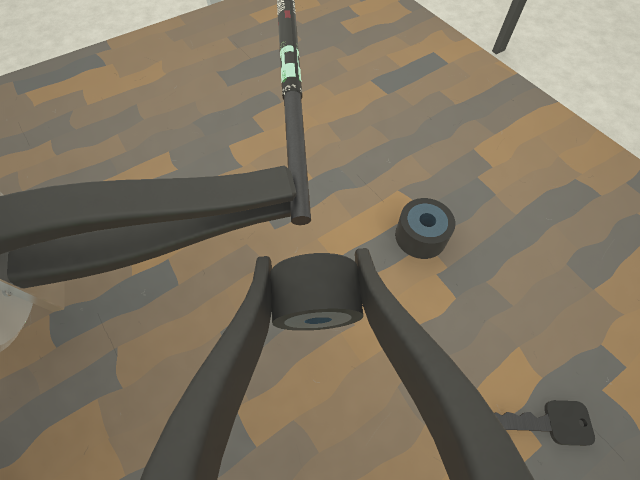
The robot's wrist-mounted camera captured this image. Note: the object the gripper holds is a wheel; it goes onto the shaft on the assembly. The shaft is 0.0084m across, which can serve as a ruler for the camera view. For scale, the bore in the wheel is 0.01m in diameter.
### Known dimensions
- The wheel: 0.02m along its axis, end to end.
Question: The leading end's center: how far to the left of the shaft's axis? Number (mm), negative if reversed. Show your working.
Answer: Leading end at [313, 268], shaft at [301, 220]
Gap along the axis ≈ 23.0 mm
Pushed straight on, it lands at [309, 214]
Its miss has a component of 8.9 px to the right
Scale that way ≈ 2.46 px/mm
Offset = 8.9 / 2.46 = 3.6 mm
Answer: -3.6
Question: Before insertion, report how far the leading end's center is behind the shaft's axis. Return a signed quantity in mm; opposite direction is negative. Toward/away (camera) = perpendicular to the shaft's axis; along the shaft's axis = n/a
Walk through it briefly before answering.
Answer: Leading end at [313, 268], shaft at [301, 220]
Gap along the axis ≈ 23.0 mm
Pushed straight on, it lands at [309, 214]
Its miss has a component of 5.3 px toward the viewer
Scale that way ≈ 1.13 px/mm
Offset = 5.3 / 1.13 = 4.7 mm
Answer: -4.7
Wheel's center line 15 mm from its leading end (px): [317, 307]
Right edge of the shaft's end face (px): [311, 220]
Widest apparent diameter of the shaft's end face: 20 px
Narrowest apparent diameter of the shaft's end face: 9 px
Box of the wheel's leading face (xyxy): [270, 252, 356, 282]
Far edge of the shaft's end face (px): [301, 225]
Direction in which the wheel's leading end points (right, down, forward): [-0.08, -0.91, 0.41]
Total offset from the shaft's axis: 5.9 mm
